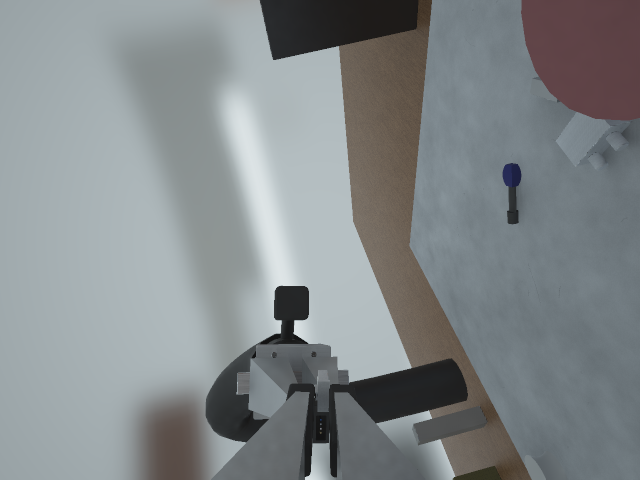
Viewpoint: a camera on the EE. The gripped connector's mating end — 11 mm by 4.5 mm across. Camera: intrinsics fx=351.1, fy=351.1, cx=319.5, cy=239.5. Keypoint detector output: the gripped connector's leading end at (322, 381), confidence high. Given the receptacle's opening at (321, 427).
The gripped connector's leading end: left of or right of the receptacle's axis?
right
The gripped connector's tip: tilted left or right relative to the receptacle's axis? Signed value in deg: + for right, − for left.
4
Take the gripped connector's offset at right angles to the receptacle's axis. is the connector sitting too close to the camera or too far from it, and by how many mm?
too close to the camera, 20.9 mm
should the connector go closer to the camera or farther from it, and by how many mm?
farther from the camera, 20.9 mm
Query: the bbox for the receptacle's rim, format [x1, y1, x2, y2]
[315, 415, 326, 440]
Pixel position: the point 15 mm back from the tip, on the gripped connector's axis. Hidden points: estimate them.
(323, 394)
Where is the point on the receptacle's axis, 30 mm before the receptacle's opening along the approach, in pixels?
(328, 464)
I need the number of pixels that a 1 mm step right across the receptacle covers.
2.2
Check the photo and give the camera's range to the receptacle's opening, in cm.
18.6 cm
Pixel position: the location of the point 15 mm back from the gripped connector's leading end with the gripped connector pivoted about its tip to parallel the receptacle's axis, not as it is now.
(326, 393)
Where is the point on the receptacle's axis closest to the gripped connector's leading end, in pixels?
(321, 430)
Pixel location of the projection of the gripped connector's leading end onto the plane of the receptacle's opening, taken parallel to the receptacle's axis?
(322, 380)
